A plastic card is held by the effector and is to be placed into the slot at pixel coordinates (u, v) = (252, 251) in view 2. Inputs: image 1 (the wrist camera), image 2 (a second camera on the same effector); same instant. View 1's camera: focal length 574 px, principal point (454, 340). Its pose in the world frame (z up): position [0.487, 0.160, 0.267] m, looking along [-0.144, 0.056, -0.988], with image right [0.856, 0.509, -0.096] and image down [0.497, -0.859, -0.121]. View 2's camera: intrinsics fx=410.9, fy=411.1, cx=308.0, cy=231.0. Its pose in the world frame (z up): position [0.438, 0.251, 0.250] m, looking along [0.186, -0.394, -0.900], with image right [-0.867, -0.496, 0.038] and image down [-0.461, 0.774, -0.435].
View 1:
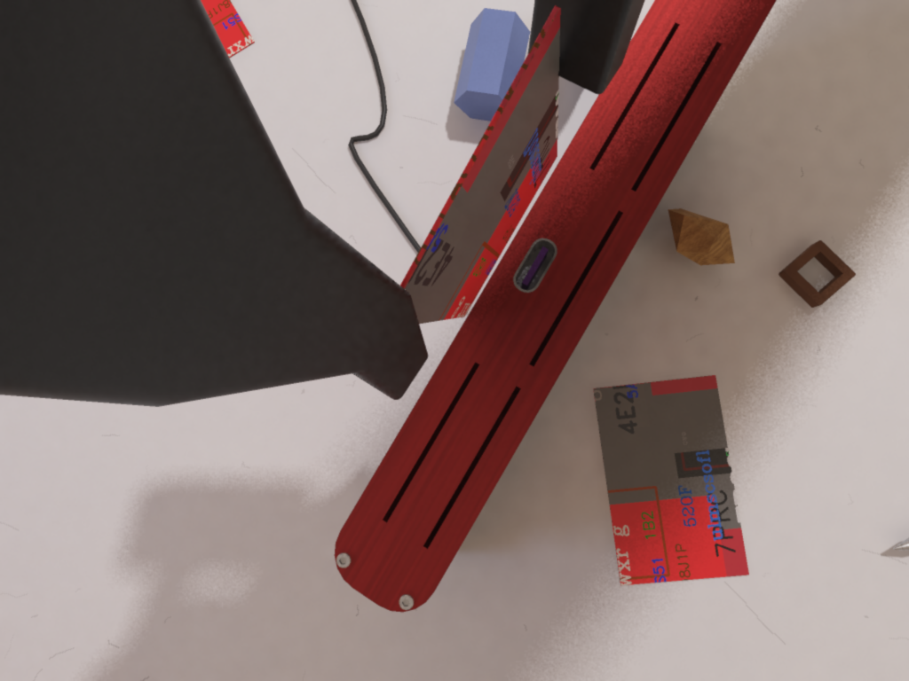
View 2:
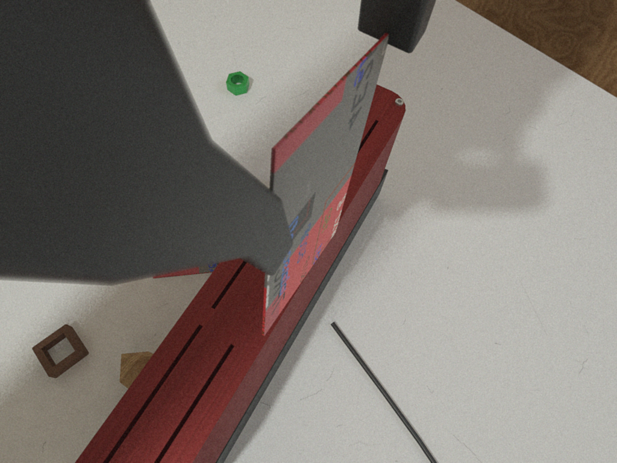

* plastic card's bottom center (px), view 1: (508, 237)
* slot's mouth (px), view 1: (576, 287)
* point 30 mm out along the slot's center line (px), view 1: (590, 262)
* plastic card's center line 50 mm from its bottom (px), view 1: (490, 211)
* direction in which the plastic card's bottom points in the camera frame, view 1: [0.17, -0.06, 0.98]
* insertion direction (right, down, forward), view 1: [0.10, 0.12, 0.99]
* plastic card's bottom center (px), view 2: (302, 278)
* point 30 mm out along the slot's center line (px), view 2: (244, 217)
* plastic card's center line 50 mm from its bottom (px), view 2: (319, 191)
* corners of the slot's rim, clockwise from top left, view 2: (284, 202), (287, 204), (215, 307), (212, 305)
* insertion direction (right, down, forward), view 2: [-0.04, 0.43, 0.90]
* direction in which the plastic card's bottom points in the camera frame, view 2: [-0.11, 0.59, 0.80]
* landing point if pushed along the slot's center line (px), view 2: (301, 284)
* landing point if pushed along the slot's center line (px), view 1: (508, 244)

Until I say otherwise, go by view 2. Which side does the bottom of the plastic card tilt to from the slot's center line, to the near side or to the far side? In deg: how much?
near side, 10°

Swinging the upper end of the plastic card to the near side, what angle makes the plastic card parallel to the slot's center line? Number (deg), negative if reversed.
10

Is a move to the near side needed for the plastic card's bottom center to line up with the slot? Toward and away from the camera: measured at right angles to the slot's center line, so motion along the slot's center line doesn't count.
no

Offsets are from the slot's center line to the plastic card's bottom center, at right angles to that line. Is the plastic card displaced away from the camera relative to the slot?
No

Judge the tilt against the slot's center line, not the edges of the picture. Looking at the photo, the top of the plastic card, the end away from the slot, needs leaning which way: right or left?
left

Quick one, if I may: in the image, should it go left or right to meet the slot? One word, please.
left

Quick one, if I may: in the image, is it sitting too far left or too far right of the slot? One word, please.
right

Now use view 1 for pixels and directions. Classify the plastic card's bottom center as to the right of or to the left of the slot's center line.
left

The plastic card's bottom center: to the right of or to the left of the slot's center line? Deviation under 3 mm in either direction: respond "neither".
left
